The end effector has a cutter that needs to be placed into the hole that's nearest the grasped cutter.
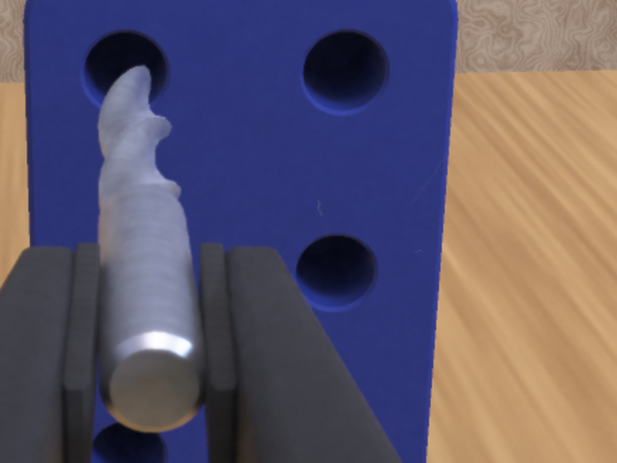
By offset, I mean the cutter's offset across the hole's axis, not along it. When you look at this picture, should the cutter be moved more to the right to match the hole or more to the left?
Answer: left
